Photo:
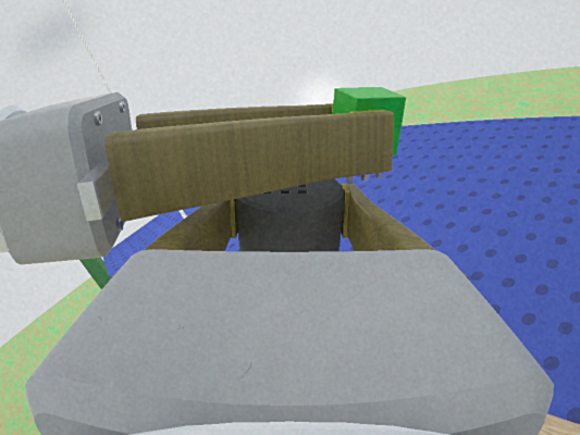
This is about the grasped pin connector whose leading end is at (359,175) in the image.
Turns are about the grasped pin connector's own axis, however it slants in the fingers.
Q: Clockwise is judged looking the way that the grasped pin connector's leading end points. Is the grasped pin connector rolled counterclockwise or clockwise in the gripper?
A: Counterclockwise

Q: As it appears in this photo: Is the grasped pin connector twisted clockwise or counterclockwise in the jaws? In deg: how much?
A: Counterclockwise, 12°

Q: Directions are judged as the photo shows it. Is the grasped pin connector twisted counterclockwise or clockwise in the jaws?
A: Counterclockwise

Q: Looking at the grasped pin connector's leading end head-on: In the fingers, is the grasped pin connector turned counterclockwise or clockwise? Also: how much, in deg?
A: Clockwise, 12°
